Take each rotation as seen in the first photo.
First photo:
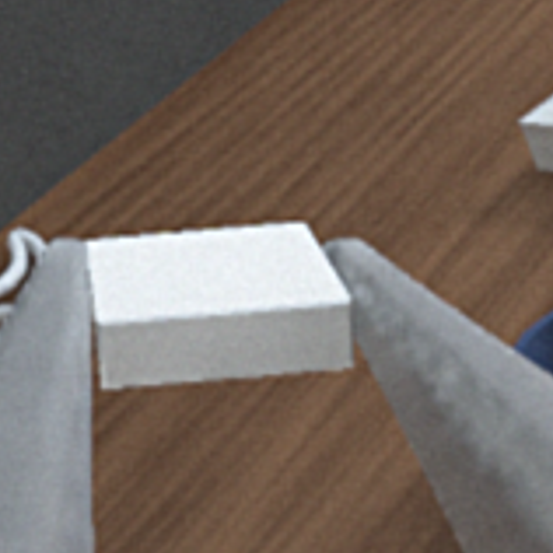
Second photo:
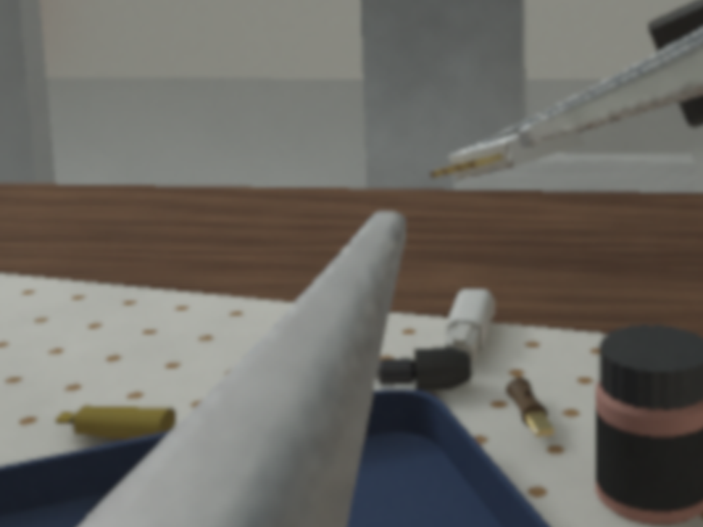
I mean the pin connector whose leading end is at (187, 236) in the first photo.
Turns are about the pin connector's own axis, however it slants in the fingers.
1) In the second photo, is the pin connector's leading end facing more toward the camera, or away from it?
toward

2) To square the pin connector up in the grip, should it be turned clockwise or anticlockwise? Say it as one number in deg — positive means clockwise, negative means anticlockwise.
+4

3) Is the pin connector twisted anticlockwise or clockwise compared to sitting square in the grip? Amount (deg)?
anticlockwise, 4 deg
